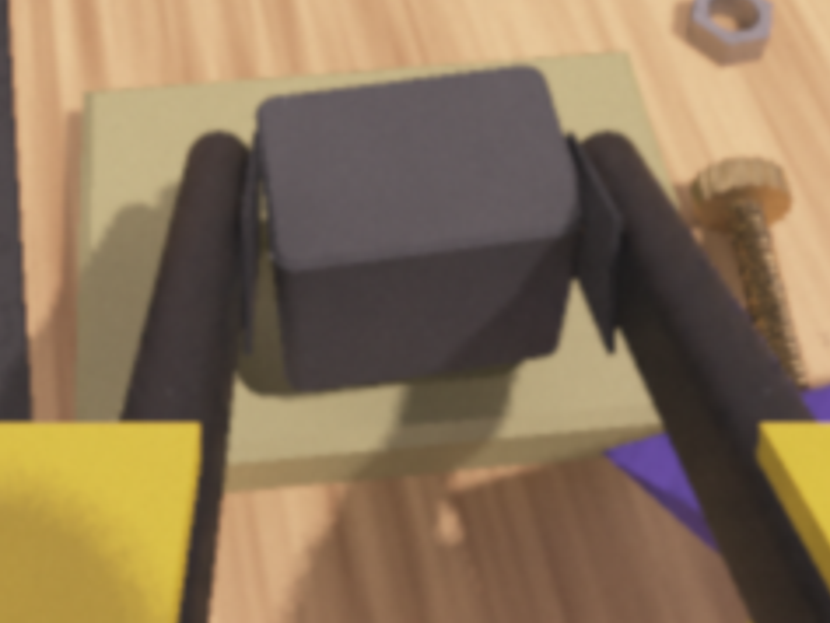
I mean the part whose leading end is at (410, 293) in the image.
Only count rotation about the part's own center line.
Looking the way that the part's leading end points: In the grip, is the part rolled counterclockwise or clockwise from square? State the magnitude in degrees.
counterclockwise, 7 deg
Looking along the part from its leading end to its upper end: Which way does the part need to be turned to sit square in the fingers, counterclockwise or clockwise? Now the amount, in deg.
counterclockwise, 7 deg
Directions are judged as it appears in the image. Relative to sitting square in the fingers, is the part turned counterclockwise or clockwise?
counterclockwise
